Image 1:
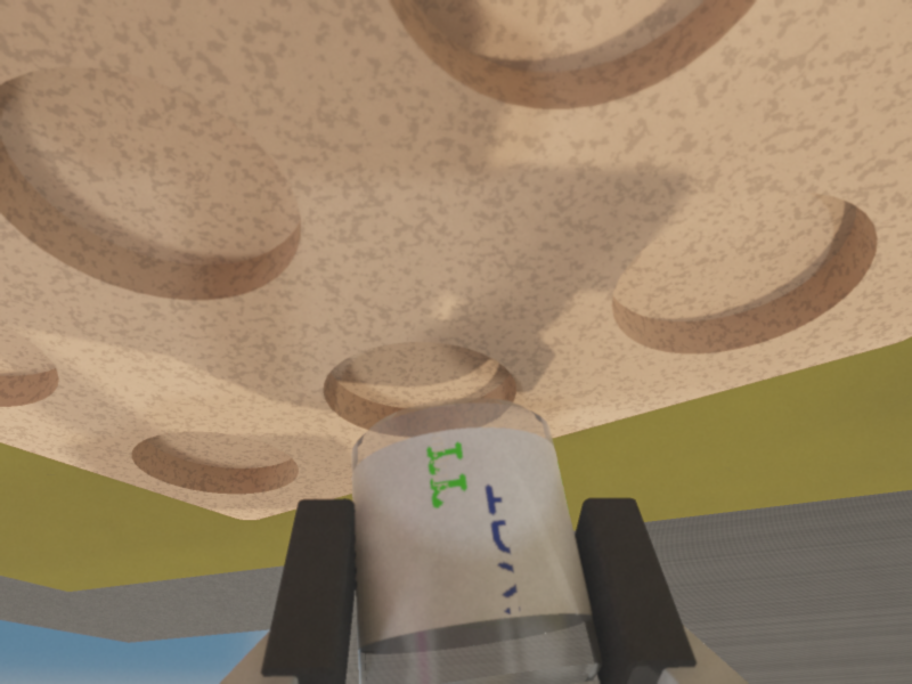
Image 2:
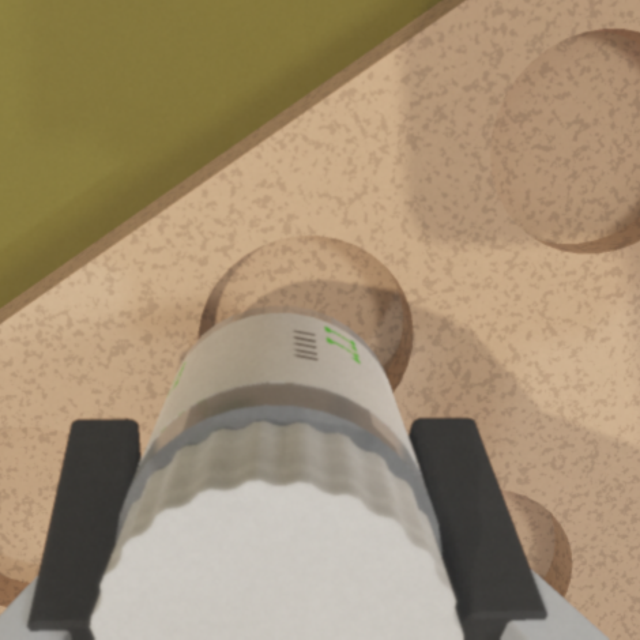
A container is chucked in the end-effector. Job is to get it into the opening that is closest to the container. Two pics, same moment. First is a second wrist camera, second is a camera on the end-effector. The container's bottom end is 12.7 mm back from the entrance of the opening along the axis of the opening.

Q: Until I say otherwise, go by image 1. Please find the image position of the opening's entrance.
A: x=420, y=396

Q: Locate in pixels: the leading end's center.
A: x=450, y=437

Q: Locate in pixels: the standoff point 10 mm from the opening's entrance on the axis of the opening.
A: x=420, y=440

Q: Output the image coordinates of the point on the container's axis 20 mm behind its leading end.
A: x=464, y=546

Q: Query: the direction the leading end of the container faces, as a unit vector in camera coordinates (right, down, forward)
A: [-0.12, -0.85, 0.52]

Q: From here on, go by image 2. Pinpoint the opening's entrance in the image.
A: x=306, y=340

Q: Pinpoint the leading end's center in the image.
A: x=281, y=407

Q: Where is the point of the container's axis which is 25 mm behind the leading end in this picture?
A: x=279, y=486

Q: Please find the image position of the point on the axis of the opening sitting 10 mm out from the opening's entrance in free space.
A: x=313, y=362

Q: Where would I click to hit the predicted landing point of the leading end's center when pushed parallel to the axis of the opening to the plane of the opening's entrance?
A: x=274, y=375

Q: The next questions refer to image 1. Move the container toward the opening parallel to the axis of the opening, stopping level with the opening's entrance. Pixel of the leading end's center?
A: x=449, y=379

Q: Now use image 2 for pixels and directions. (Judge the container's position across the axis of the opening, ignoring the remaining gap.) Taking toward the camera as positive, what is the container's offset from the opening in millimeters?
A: -5.1 mm

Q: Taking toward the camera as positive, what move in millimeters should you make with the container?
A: 5.1 mm

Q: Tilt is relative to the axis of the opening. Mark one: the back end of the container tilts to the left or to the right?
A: left

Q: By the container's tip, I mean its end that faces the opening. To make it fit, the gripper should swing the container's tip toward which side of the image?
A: Left

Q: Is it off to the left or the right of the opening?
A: left

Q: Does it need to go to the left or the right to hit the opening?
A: right

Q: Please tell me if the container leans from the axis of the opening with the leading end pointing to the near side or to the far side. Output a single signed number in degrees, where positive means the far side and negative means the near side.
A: 4

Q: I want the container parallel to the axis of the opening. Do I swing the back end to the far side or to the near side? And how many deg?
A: 4 deg to the far side

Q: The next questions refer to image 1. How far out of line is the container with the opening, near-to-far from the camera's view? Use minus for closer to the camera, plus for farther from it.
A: -6.7 mm

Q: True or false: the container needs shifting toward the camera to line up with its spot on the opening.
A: False
